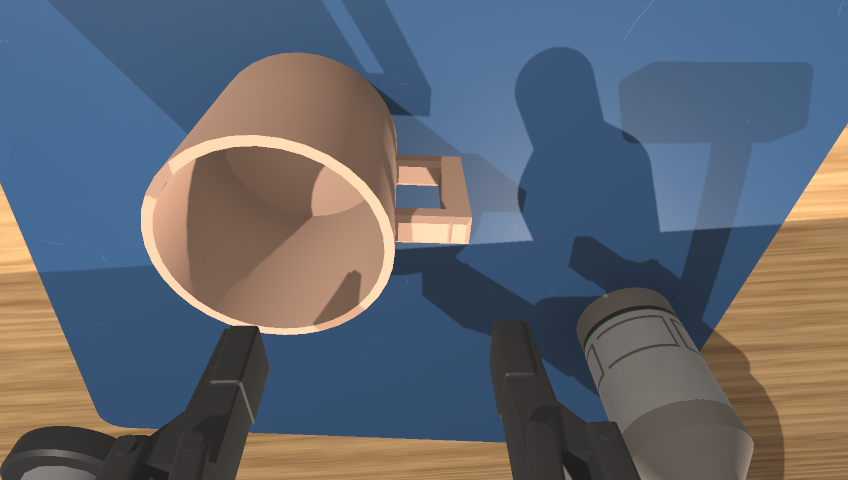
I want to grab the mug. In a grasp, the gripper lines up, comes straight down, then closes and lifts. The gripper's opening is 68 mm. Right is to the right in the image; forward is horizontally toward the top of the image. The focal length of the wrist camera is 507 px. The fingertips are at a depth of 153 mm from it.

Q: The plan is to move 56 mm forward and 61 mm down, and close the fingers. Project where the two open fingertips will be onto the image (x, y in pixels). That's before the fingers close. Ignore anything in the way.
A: (274, 92) and (479, 90)

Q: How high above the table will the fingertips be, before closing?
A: 53 mm

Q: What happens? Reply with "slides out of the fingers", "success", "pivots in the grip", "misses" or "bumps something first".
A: bumps something first
